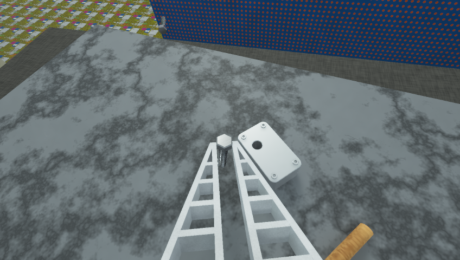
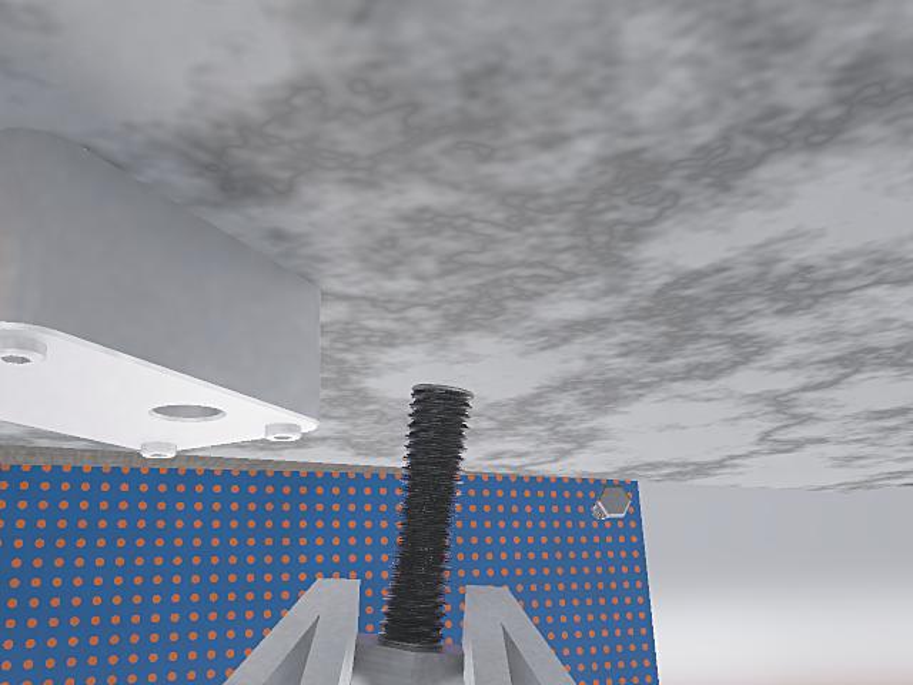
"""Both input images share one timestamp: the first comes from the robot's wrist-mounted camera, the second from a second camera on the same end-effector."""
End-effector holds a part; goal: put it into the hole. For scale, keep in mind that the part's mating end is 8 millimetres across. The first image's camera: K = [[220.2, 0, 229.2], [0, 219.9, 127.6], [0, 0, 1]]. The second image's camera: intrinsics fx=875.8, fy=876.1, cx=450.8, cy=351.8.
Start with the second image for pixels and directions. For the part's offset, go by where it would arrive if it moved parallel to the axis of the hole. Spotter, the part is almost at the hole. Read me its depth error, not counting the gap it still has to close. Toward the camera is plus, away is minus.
+20.6 mm
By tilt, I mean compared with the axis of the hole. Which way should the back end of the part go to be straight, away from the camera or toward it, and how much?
Toward the camera, 7 degrees.
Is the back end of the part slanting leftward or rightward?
It slants leftward.
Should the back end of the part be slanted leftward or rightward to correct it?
It should be slanted rightward.
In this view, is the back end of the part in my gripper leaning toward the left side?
Yes
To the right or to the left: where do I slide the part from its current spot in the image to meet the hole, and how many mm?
To the left, 32.9 mm
